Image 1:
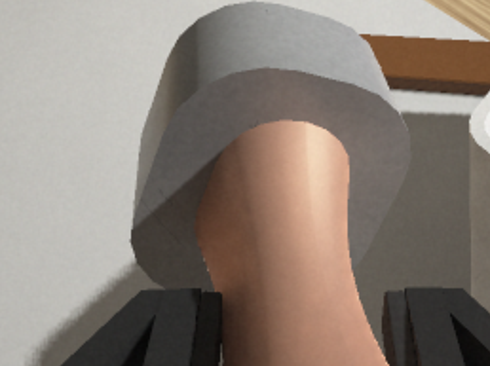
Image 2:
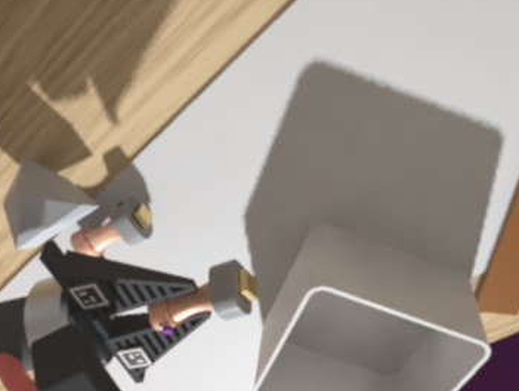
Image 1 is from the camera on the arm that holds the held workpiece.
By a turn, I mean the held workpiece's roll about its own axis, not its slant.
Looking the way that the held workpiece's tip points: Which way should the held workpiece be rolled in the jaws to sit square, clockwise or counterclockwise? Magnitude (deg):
counterclockwise, 19.5 degrees
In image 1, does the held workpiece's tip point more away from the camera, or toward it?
away
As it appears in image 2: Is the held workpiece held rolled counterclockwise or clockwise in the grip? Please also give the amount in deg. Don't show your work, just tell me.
counterclockwise, 19.5 degrees
